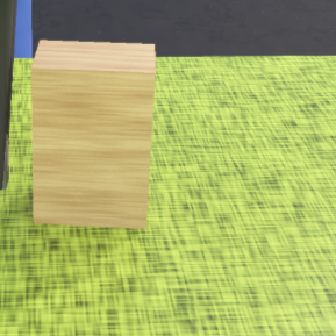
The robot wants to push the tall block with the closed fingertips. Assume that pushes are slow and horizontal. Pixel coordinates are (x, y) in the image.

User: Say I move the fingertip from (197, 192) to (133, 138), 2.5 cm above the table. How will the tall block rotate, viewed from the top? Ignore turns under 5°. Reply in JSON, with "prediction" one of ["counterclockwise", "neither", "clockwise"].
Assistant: {"prediction": "counterclockwise"}
